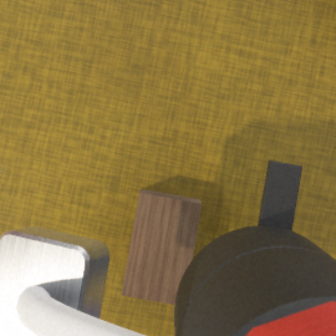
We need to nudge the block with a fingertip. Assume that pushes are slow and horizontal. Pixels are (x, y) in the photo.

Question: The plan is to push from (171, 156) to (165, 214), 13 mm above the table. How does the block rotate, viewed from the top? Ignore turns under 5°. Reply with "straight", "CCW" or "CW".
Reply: straight
